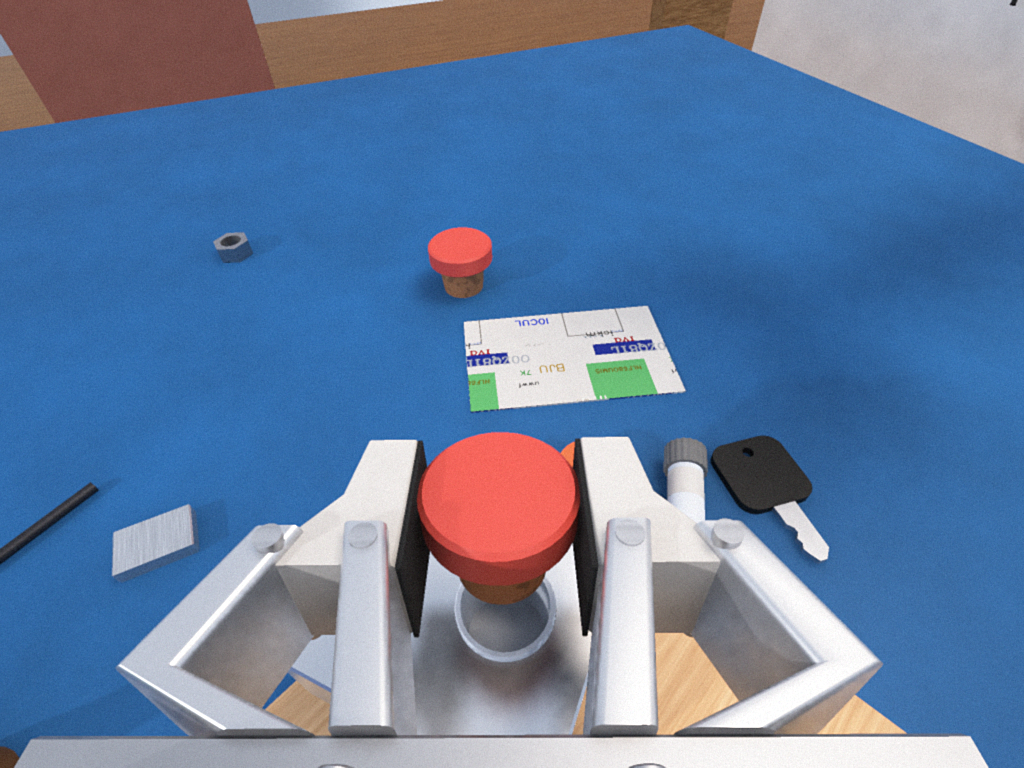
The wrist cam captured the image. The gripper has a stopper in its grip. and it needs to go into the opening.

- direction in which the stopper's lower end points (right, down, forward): [0.02, 0.78, 0.63]
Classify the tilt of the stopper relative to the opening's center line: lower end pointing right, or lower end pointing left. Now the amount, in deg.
left, 1°
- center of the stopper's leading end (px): (502,561)
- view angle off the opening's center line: 21°
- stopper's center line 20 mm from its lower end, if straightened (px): (498,513)
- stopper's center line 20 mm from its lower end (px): (499,501)
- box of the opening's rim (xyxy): [460, 560, 550, 652]
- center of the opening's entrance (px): (505,603)
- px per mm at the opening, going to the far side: 4.2
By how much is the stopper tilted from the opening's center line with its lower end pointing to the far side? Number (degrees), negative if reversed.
-8
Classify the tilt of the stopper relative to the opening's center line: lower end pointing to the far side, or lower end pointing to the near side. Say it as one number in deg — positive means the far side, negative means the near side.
-8
